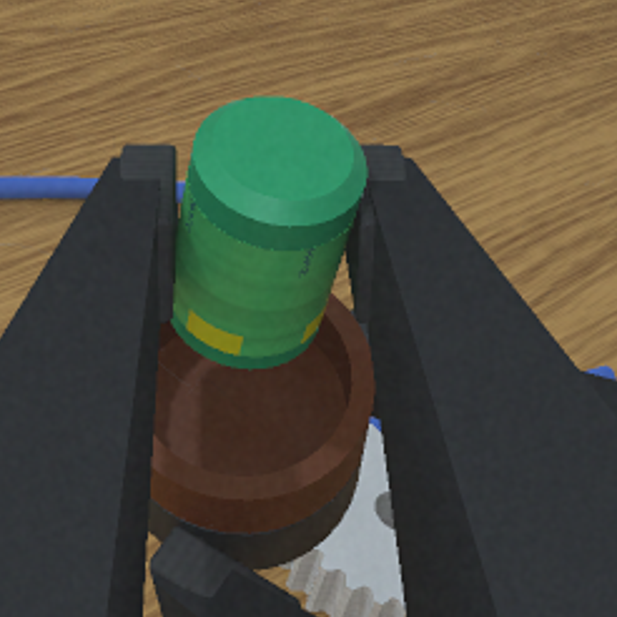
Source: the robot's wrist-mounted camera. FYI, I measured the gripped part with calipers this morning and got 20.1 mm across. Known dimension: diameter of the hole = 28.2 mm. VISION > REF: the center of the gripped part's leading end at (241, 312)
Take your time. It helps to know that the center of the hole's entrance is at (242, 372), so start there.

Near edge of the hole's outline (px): (239, 476)
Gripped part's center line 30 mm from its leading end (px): (281, 153)
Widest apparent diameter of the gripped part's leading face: 125 px
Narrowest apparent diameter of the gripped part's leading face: 99 px
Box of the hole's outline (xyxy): [133, 280, 351, 475]
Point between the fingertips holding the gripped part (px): (260, 192)
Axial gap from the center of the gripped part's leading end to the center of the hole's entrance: 5.2 mm
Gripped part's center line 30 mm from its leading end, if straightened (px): (245, 172)
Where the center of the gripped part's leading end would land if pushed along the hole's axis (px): (240, 332)
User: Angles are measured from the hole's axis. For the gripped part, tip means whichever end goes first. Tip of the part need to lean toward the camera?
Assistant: No
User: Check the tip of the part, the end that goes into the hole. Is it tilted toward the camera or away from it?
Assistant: Toward the camera
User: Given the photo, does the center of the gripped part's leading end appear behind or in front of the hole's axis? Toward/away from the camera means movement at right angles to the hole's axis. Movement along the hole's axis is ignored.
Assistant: Behind
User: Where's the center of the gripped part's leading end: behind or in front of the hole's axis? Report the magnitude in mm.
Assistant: Behind, 5.9 mm
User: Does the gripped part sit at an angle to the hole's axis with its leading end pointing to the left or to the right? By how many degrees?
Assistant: Left, 8 degrees
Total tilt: 10 degrees
